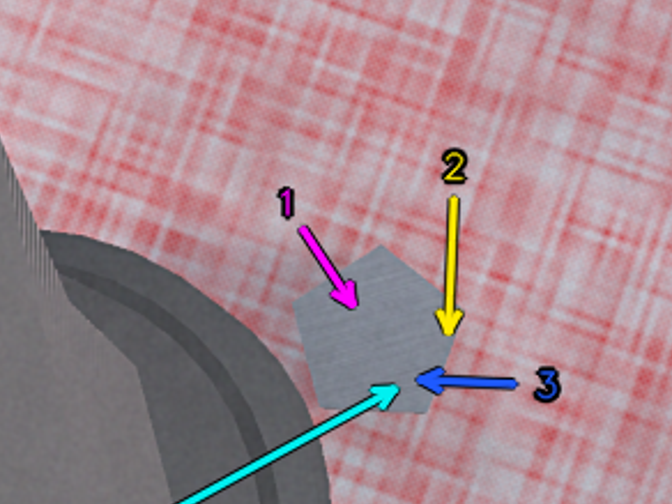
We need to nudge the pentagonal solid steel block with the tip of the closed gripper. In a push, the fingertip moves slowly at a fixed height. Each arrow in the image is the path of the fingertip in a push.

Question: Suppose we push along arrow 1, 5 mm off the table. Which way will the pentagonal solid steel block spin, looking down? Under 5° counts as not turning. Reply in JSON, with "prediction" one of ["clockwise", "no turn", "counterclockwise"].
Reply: {"prediction": "no turn"}
